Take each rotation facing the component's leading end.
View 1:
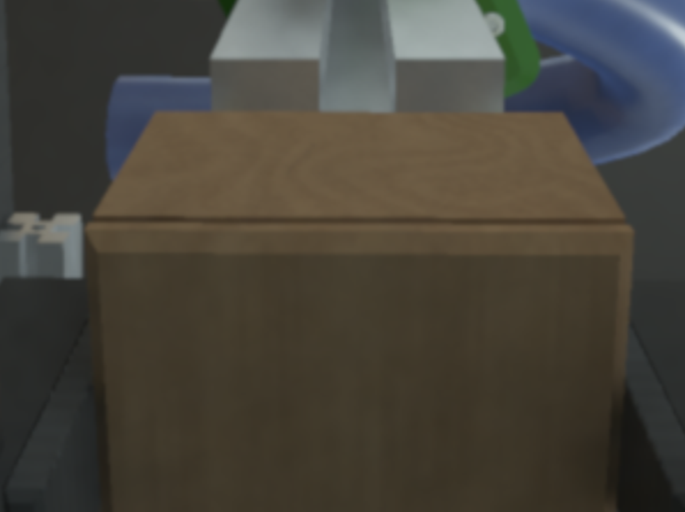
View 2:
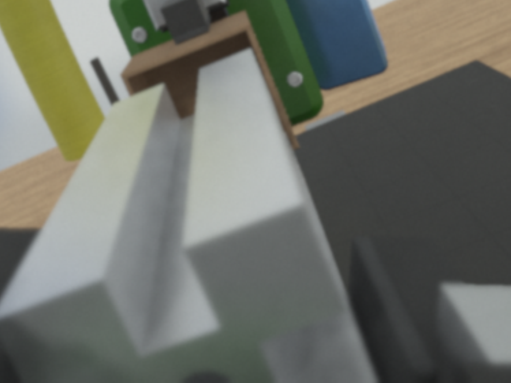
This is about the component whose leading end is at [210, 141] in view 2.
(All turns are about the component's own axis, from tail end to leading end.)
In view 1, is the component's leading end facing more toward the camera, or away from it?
toward
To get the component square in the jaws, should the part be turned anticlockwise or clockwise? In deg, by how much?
24° anticlockwise
